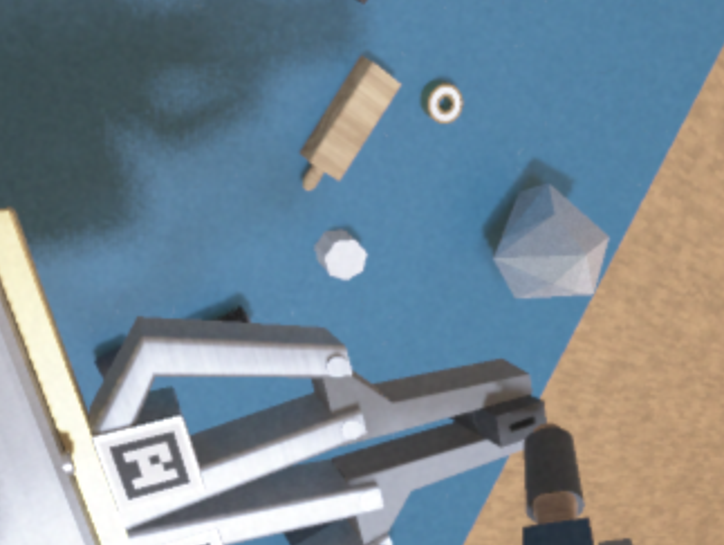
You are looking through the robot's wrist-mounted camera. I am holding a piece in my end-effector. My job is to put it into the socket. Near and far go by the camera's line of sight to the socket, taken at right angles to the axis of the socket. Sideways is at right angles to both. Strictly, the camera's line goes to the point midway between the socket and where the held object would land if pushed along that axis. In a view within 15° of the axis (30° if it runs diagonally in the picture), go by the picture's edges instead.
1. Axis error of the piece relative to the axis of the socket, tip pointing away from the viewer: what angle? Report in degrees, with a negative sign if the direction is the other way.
23

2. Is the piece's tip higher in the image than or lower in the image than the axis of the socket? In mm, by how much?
2.6 mm higher

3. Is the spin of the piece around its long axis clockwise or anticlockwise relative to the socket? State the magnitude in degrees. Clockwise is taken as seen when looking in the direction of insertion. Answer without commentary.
1° anticlockwise

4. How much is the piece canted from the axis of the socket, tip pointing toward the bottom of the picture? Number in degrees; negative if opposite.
-19

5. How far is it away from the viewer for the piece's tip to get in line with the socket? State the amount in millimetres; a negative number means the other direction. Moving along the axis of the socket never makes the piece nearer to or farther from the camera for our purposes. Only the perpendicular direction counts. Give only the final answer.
-2.9

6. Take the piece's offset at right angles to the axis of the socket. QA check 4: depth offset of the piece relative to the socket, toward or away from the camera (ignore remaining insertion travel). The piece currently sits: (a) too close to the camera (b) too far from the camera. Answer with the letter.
b

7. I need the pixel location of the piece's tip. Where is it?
(546, 424)

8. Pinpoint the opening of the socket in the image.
(522, 424)

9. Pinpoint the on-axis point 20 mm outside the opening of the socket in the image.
(566, 446)

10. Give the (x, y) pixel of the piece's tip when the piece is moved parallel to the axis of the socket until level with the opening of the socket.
(536, 419)
